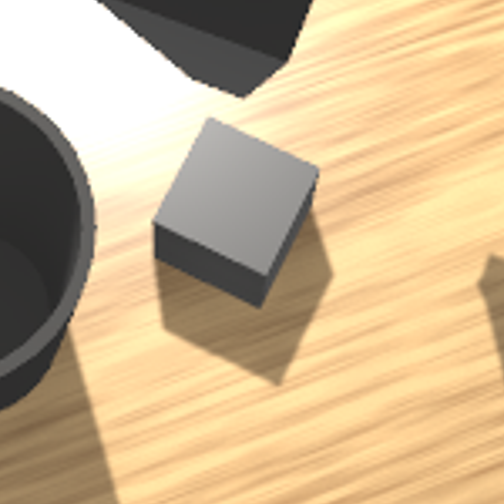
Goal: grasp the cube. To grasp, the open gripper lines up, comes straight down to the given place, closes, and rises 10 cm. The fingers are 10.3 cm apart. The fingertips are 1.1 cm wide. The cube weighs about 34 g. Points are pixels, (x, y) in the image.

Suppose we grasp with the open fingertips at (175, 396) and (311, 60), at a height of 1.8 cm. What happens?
It's held firmly, and lifts cleanly.
